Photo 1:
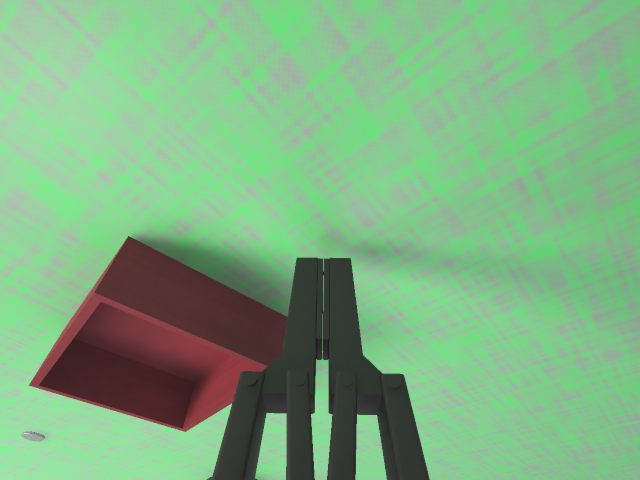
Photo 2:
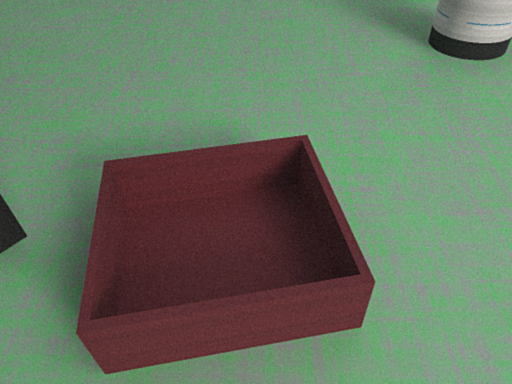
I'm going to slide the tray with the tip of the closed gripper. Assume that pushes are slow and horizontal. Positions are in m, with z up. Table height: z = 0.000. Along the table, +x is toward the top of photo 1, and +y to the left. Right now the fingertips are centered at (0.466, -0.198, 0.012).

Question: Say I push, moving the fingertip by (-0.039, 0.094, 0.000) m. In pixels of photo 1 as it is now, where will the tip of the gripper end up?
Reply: (141, 319)

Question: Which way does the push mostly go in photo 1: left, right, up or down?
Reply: left

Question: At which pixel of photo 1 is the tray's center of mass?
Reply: (164, 342)

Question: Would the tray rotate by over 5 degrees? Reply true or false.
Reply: true

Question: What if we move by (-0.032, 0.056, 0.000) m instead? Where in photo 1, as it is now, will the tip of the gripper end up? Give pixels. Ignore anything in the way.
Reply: (211, 311)

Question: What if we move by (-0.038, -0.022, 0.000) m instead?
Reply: (366, 320)

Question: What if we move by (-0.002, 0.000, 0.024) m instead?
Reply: (322, 316)

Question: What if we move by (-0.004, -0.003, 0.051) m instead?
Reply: (331, 383)

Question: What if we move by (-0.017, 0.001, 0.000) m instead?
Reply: (321, 294)

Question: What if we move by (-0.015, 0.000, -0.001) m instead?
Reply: (323, 289)
